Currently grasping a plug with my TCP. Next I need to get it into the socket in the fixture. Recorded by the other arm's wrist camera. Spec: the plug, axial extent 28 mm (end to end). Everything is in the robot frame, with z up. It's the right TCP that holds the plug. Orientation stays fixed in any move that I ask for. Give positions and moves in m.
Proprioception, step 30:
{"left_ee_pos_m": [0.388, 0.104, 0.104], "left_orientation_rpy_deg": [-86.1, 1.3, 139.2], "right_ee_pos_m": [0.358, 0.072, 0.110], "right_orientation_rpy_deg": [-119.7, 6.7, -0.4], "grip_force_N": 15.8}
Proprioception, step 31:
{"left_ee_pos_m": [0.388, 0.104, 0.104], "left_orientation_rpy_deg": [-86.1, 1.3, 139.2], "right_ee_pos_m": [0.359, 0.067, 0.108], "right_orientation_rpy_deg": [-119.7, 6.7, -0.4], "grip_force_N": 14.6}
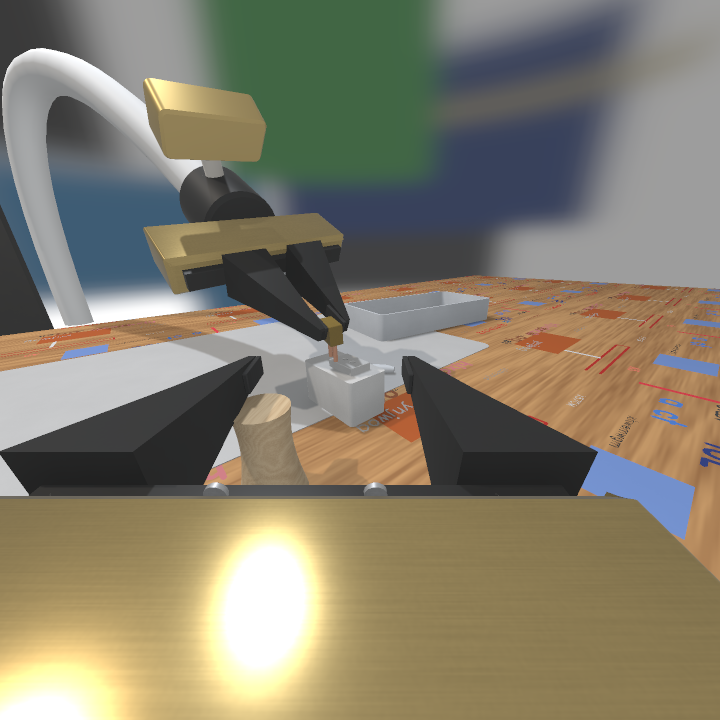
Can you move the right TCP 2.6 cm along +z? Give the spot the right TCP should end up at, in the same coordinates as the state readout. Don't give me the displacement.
[0.359, 0.067, 0.134]
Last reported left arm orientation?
[-86.1, 1.3, 139.2]
